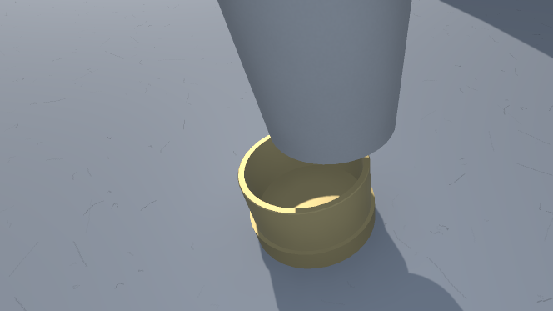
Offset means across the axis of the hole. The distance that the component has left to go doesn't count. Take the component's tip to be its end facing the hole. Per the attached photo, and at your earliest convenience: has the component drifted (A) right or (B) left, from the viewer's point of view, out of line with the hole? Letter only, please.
A

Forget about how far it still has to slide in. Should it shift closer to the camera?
No

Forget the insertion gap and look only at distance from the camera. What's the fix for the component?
Move it away from the camera.
